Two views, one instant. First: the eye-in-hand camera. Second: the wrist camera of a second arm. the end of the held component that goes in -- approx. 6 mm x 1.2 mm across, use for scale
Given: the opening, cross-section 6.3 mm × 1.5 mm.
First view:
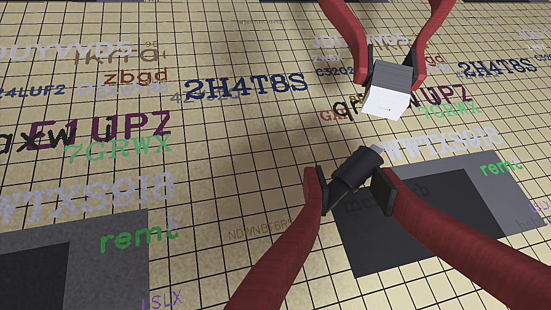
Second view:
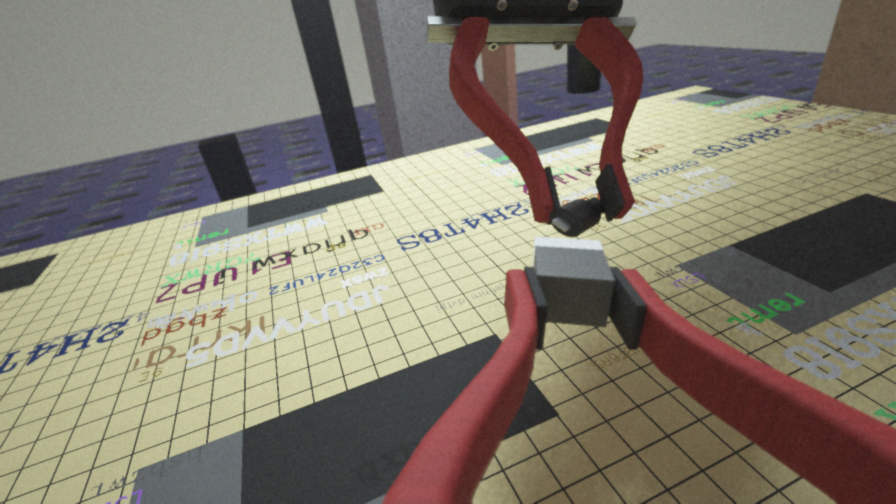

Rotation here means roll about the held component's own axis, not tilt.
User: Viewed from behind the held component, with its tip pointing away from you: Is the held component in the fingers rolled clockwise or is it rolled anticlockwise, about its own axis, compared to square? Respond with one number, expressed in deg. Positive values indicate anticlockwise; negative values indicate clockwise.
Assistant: 25
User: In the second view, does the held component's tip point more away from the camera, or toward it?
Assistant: Toward
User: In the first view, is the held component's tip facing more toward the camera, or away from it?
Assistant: Away
